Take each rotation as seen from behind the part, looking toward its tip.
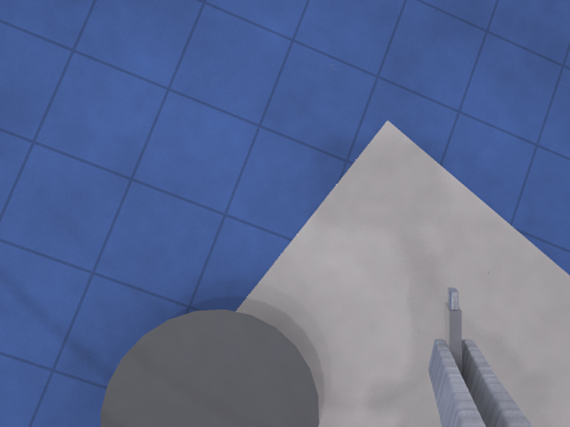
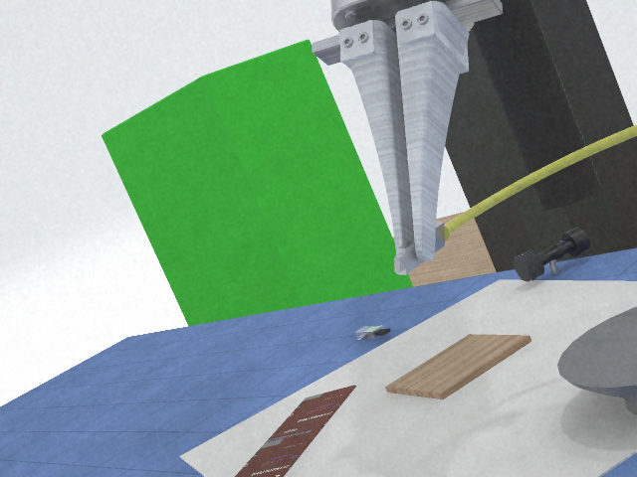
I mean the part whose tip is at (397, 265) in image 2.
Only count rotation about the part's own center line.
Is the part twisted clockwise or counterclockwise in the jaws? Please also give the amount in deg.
Counterclockwise, 13°
